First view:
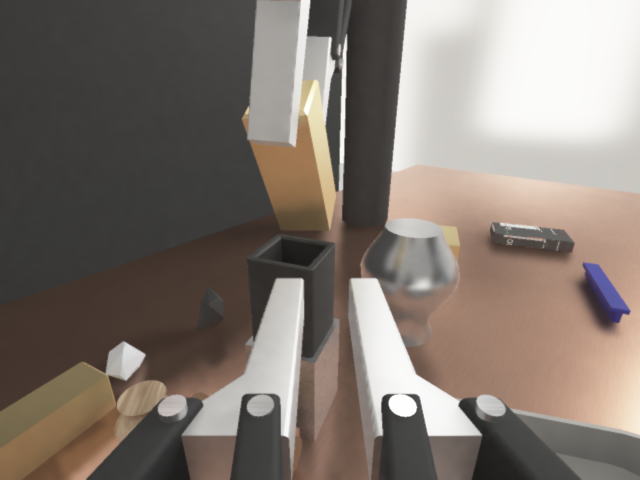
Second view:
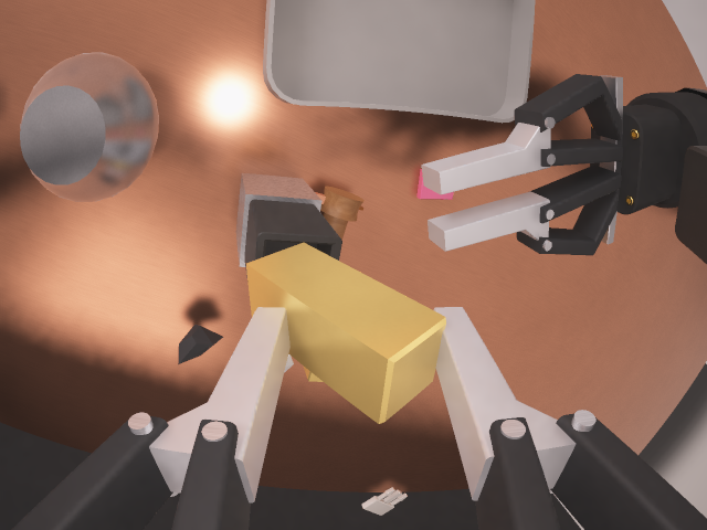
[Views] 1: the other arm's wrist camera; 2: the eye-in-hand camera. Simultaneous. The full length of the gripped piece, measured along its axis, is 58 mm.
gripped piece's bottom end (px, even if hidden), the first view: [309, 214]
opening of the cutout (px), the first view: [293, 250]
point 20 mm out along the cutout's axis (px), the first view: [292, 209]
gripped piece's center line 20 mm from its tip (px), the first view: [301, 181]
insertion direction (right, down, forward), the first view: [-0.01, 0.92, 0.38]
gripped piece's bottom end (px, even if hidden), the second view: [276, 281]
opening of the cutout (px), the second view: [296, 274]
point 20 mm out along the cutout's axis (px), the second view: [306, 300]
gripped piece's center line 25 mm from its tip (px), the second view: [325, 315]
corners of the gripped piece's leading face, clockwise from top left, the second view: [247, 264], [299, 245], [300, 296], [253, 318]
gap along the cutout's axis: 15.1 mm
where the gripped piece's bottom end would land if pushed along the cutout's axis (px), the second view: [270, 263]
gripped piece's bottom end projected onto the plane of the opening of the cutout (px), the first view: [309, 243]
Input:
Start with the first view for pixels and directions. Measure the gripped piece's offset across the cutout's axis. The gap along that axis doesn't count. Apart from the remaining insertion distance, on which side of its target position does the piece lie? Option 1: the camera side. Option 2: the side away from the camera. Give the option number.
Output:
2
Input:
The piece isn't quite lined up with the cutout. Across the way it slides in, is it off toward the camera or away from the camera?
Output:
away
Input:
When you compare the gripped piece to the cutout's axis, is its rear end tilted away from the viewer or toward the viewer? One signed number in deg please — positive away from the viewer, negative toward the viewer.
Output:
-26.3
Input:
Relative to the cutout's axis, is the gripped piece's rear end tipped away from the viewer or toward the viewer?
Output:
toward
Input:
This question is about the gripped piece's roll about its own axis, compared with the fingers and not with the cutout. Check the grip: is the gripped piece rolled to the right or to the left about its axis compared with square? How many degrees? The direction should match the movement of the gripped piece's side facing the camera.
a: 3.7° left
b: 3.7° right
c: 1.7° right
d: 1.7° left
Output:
a
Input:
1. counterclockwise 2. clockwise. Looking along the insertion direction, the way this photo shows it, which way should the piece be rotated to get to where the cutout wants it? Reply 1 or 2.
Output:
2
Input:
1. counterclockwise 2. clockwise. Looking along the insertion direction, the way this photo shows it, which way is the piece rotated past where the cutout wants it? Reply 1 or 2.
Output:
1
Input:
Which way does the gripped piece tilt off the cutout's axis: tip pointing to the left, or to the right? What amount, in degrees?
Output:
10.4° right
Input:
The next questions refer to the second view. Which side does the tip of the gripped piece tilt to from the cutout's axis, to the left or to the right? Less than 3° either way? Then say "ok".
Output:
left
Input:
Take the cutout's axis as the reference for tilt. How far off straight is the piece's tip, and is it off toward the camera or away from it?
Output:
11.4°, toward the camera
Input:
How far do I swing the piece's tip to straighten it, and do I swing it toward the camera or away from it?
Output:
11.4°, away from the camera
